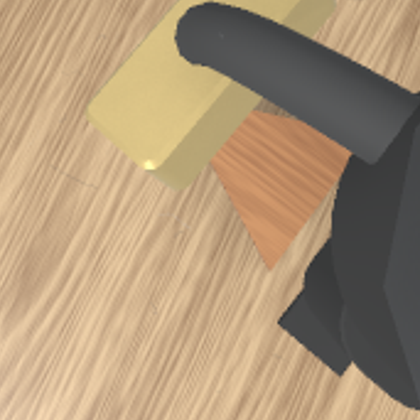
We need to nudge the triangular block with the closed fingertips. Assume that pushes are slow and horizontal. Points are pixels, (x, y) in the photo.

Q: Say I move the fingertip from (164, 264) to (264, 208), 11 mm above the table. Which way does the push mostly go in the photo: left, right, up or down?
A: right

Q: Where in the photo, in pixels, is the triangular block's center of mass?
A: (267, 166)

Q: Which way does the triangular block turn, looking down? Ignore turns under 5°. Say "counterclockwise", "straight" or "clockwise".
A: counterclockwise
